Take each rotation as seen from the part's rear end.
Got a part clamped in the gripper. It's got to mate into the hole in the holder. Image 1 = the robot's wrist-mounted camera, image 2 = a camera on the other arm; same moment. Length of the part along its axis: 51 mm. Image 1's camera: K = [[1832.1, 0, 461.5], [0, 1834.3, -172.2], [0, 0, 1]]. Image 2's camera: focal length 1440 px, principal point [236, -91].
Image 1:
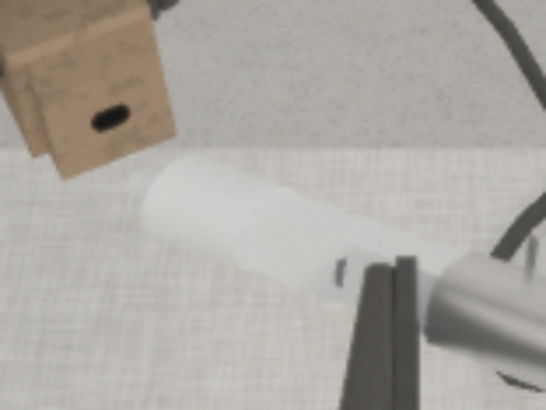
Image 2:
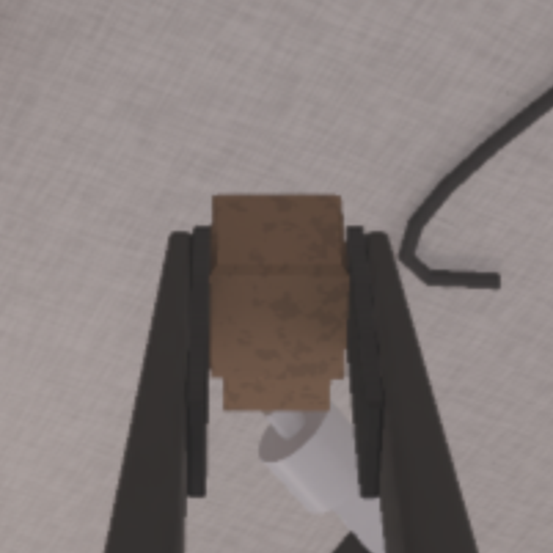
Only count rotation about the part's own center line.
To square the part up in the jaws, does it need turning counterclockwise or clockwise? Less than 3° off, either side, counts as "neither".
Counterclockwise
